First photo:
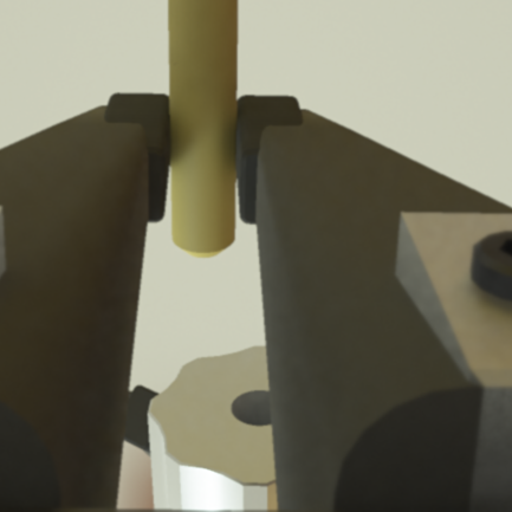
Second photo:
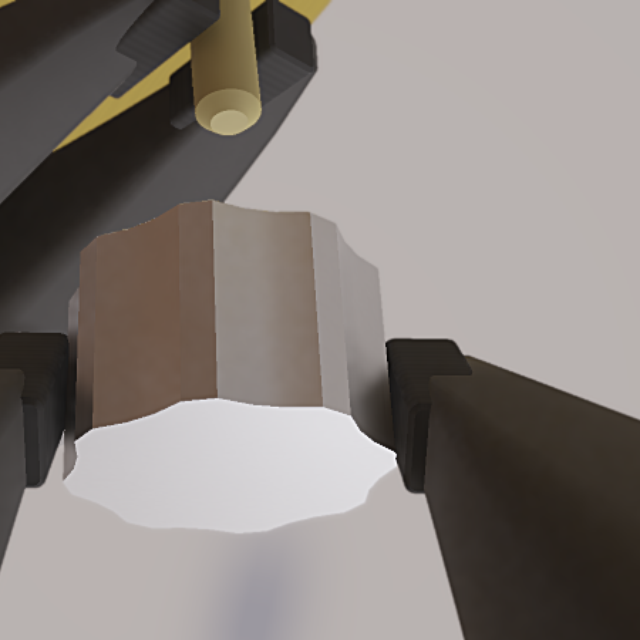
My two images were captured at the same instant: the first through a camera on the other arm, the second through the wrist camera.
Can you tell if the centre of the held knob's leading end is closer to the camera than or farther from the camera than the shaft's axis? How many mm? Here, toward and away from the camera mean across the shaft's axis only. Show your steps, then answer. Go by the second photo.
The second photo: leading end at (223, 290), shaft at (229, 122)
The first photo: leading end at (259, 407), shaft at (203, 248)
Let g be the gap along the axis, d the offset away from the second photo's camera, and s the offset to the right in the second photo
s ≈ -2.2 mm
In the second photo it looks 16.4 mm out along the axis: 0.77 g + 0.64 d + 0.01 s = 16.4
In the first photo it looks 7.9 mm across the axis (right is positive): -0.7 d - 0.72 s = 7.9
Solving: g = 28.8 mm, d = -9.0 mm
So: closer, 9.0 mm

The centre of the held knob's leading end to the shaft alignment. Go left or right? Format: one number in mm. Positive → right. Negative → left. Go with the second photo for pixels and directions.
2.2
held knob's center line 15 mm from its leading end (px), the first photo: (261, 491)
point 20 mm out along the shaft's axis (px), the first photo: (203, 378)
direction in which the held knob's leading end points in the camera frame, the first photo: [-0.03, -0.92, -0.40]
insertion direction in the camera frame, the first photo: [0.01, -0.90, -0.43]
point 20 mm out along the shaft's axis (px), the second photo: (242, 265)
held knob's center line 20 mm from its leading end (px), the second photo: (228, 471)
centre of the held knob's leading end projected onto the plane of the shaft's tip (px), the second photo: (205, 71)
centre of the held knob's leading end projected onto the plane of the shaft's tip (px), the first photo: (264, 229)

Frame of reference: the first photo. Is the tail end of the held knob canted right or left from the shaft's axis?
right

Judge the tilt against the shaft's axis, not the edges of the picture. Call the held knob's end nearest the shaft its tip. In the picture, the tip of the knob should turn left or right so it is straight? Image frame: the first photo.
right

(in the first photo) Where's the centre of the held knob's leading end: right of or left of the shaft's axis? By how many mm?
right, 7.7 mm

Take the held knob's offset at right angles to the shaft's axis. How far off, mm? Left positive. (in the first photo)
-7.7 mm
